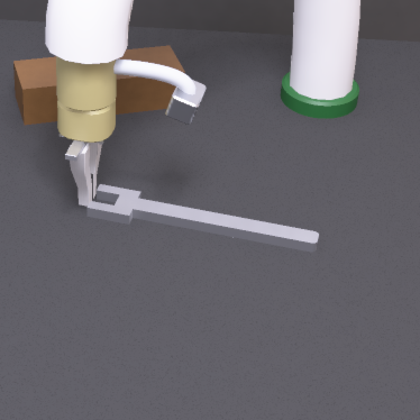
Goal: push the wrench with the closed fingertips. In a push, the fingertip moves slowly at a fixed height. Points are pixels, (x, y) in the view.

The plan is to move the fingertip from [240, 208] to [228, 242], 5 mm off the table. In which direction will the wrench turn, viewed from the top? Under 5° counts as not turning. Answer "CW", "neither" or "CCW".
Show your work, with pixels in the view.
In the view, it goes mostly down.
The center of mass is at [193, 218].
The push's line passes right of the center of mass.
Pushing down, right of the center of mass, turns it clockwise.
Answer: CW
